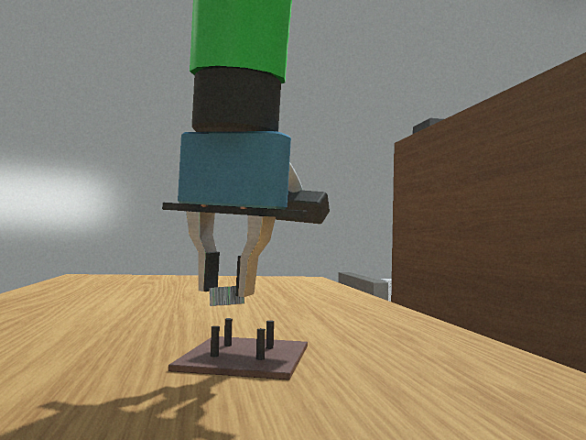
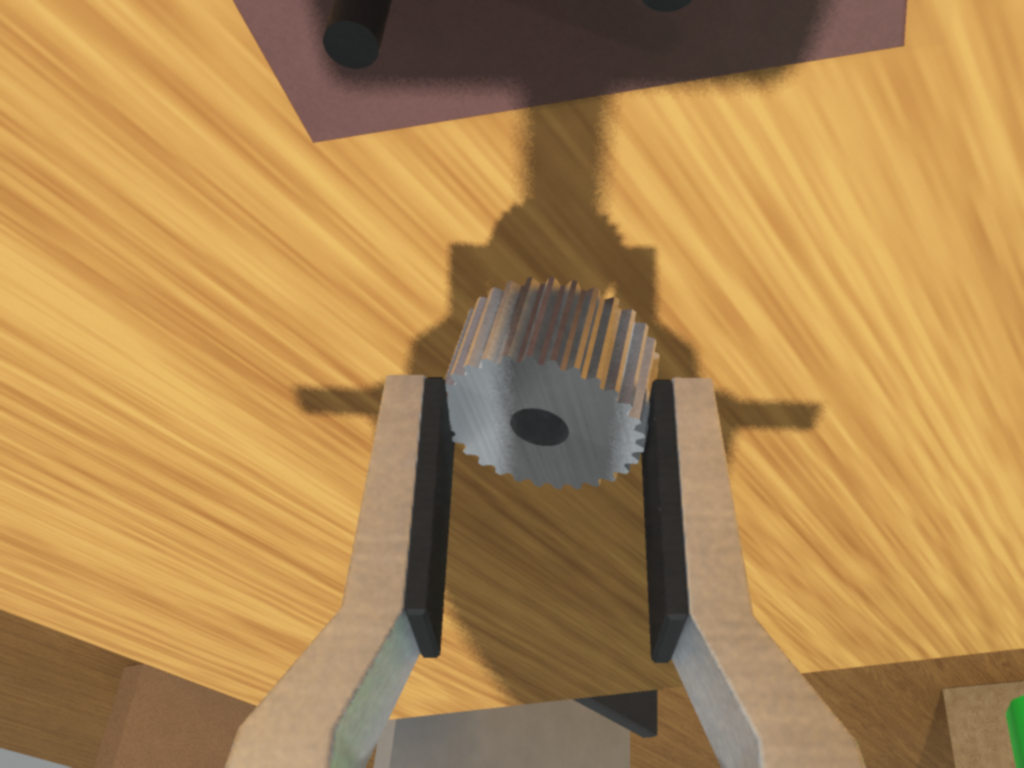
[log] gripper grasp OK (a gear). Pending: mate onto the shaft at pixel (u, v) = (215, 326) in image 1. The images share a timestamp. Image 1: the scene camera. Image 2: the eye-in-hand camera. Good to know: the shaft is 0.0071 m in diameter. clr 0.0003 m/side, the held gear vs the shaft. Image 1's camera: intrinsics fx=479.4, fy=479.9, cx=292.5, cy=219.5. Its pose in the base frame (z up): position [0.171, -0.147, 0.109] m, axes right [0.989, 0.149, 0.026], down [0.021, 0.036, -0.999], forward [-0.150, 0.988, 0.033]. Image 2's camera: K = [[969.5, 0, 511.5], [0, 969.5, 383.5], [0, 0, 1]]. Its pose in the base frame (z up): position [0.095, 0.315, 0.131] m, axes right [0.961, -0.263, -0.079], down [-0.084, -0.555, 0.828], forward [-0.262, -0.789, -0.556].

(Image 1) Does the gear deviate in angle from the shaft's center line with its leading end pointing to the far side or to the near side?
near side
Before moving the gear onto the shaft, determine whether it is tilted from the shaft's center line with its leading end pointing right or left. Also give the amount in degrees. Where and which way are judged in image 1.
right, 4 degrees
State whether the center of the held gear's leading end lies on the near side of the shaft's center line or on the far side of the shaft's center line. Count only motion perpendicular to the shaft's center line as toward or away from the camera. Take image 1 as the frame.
near side
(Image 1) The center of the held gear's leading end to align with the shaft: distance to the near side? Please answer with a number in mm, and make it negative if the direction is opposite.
-39.5
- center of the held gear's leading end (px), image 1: (227, 304)
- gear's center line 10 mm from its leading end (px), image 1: (226, 291)
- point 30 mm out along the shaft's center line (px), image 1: (216, 291)
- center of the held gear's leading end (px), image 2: (560, 349)
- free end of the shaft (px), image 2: (351, 45)
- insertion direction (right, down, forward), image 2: [0.08, -0.83, 0.56]
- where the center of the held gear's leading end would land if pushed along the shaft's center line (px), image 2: (568, 218)
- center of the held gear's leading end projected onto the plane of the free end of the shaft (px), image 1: (226, 336)
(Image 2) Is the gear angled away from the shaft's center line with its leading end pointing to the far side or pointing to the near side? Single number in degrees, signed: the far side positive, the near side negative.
4
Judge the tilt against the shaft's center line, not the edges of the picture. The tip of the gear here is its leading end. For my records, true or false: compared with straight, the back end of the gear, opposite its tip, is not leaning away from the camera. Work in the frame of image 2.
True
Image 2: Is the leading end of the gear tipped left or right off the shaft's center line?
right
